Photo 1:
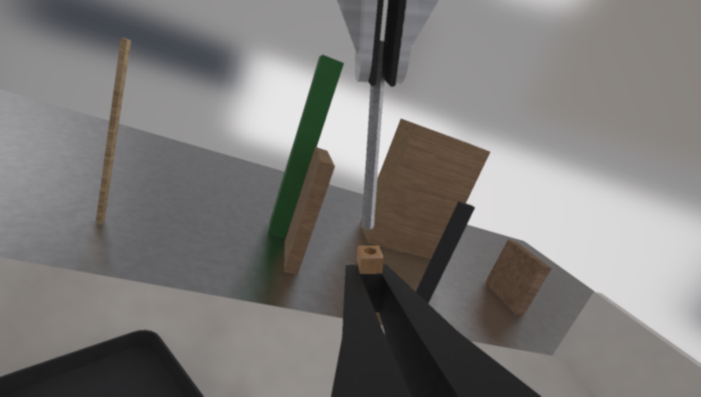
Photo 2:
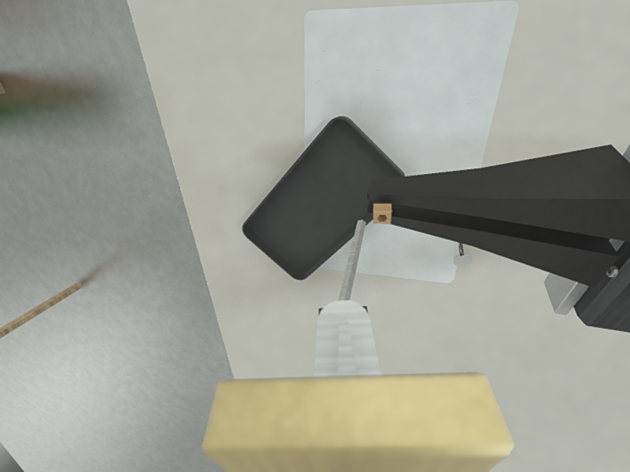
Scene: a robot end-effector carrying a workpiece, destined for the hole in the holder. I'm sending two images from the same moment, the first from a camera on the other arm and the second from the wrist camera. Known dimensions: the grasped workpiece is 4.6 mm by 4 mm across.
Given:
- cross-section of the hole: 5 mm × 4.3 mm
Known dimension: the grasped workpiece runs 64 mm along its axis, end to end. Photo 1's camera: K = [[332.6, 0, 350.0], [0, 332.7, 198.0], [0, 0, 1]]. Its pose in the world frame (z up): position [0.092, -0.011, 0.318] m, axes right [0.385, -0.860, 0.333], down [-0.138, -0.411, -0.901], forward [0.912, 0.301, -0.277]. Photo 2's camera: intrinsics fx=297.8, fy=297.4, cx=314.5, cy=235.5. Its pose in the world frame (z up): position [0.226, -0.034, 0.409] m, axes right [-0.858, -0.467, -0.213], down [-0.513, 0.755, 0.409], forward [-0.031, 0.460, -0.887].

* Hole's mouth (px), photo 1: (370,250)
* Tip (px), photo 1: (367,227)
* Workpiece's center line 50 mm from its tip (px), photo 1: (377,86)
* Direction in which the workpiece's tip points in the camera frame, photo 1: [-0.05, 0.96, 0.27]
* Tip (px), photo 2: (361,223)
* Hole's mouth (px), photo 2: (382,218)
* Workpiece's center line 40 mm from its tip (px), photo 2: (346,287)
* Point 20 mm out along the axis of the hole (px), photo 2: (382,246)
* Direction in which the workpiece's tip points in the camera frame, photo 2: [0.25, -0.64, 0.72]
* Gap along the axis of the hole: 4 mm
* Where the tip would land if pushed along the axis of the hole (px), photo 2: (361,217)
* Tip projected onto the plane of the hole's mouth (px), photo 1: (366,238)
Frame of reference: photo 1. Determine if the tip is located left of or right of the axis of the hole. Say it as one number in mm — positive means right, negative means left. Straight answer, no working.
-2
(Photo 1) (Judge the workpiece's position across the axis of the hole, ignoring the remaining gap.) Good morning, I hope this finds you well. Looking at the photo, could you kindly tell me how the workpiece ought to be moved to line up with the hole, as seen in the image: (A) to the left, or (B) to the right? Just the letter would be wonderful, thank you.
B
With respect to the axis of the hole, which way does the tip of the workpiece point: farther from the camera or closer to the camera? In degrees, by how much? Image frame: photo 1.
Closer, 6 degrees
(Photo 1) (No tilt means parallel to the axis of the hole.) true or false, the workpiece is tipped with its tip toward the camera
true
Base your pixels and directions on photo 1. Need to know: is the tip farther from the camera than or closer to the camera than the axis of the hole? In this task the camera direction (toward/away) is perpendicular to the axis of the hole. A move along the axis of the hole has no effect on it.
Farther
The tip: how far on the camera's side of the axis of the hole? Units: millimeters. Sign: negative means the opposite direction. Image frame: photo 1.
-9
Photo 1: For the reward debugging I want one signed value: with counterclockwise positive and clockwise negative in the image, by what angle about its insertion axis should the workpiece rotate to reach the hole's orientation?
-18°
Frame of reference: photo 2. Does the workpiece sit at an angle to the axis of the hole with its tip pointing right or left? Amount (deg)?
Right, 6 degrees
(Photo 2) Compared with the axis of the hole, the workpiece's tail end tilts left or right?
Left
